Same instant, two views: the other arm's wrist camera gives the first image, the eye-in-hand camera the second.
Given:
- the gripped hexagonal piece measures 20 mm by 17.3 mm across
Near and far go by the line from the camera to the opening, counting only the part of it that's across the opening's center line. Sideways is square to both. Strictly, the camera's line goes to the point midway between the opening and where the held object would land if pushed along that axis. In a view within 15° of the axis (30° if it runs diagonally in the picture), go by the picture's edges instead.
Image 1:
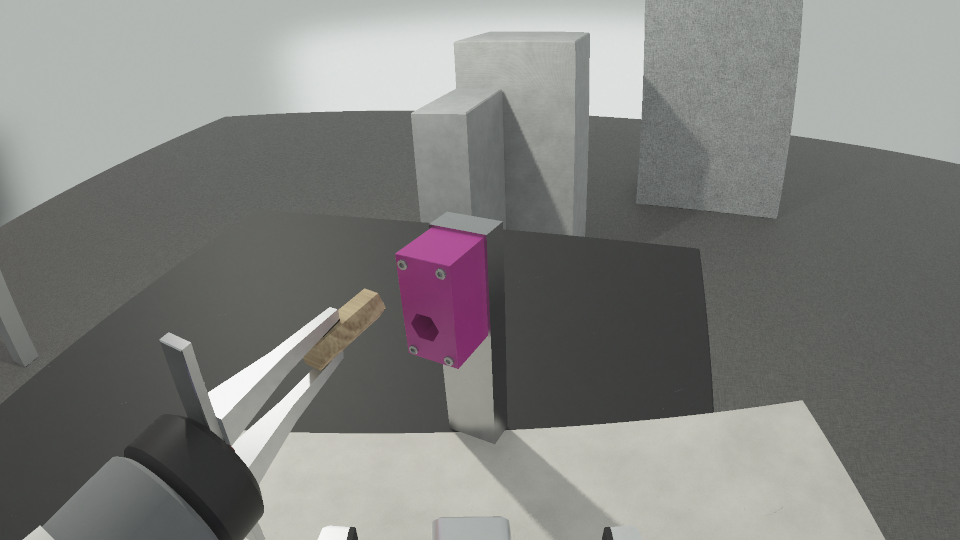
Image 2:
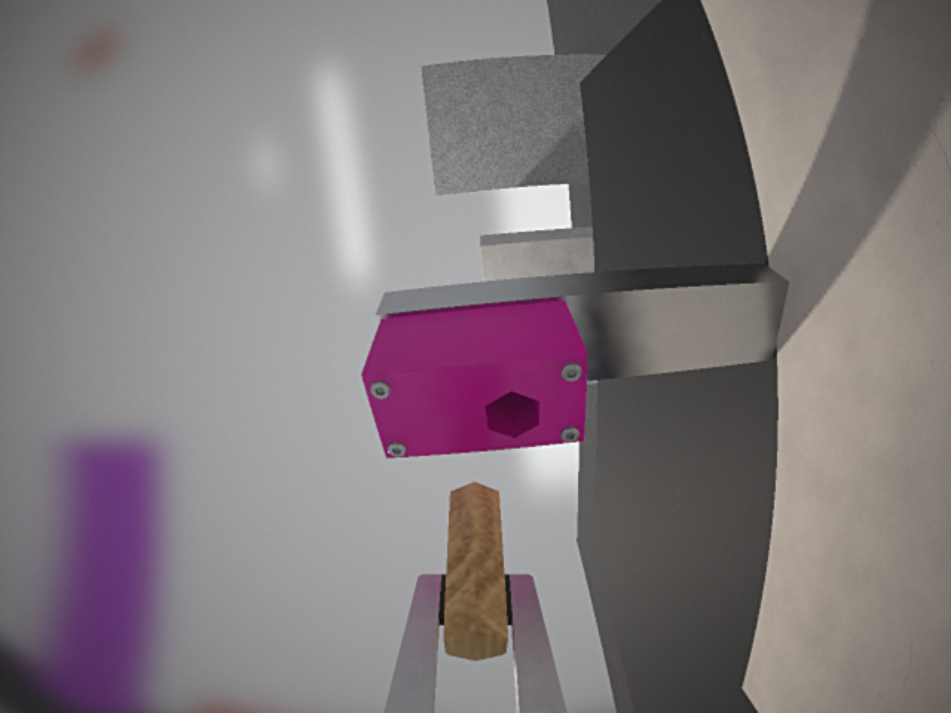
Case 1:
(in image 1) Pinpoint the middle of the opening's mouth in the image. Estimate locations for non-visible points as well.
(424, 327)

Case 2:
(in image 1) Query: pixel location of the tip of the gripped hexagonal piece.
(373, 301)

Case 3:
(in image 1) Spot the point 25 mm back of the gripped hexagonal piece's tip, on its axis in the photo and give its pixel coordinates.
(348, 323)

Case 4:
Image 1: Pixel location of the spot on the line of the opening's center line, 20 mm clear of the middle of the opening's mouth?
(406, 345)

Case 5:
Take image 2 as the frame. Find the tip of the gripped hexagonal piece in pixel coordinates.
(474, 498)

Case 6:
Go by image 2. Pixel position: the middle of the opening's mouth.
(512, 415)

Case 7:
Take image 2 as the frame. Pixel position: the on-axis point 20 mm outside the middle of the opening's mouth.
(518, 457)

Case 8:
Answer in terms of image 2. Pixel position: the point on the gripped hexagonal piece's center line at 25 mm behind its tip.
(475, 554)

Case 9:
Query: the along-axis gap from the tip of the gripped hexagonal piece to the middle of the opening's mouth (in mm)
9.6

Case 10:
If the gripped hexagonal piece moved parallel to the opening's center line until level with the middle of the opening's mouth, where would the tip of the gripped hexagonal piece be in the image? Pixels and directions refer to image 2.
(474, 479)

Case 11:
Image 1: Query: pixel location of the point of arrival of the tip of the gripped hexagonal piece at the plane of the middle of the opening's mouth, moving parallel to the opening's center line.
(382, 294)

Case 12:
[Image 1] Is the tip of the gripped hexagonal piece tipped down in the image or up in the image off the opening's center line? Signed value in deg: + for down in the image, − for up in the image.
-2

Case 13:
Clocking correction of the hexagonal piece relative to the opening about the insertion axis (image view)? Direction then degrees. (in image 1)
CCW 6 deg

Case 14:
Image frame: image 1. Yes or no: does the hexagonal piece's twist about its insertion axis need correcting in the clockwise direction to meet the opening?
No

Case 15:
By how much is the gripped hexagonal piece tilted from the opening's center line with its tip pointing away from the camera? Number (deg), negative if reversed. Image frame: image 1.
2

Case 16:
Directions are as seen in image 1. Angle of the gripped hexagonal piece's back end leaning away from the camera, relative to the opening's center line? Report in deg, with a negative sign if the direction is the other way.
-2

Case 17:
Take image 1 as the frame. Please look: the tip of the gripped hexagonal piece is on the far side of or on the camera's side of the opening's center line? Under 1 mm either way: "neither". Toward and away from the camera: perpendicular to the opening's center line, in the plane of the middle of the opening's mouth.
Far side

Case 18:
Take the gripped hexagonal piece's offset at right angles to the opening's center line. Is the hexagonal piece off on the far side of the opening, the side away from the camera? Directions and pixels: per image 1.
Yes

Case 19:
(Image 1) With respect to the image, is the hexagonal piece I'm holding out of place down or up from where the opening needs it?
up

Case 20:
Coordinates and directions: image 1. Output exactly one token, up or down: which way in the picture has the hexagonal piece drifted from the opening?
up

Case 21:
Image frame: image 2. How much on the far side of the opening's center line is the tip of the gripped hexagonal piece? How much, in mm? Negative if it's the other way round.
30.2

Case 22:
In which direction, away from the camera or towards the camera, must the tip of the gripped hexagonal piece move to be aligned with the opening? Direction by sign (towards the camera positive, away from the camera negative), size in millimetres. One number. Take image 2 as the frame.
30.2
